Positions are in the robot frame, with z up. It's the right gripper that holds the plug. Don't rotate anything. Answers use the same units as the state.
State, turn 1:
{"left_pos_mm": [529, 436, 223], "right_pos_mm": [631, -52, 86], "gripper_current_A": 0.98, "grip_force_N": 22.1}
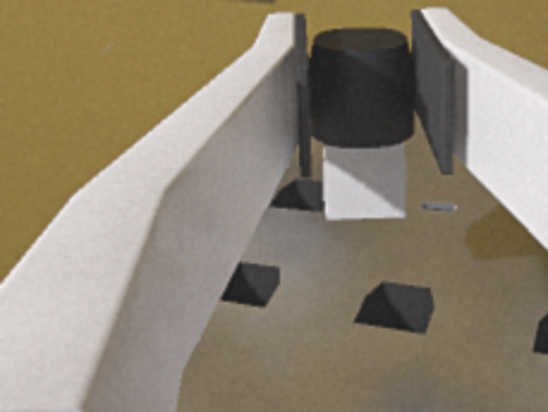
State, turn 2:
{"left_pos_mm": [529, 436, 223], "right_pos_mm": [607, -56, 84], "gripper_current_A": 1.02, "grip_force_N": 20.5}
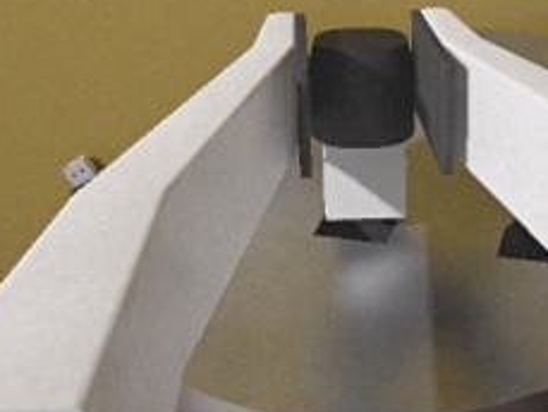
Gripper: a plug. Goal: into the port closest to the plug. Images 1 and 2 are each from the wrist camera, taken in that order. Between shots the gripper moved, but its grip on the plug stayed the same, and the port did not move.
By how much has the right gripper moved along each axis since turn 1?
[-24, -4, -2]
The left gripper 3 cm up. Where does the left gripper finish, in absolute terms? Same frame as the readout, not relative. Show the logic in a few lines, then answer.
Now at [529, 436, 223]
Move by [0, 0, 30]
x: 529 + 0 = 529
y: 436 + 0 = 436
z: 223 + 30 = 253
Answer: [529, 436, 253]
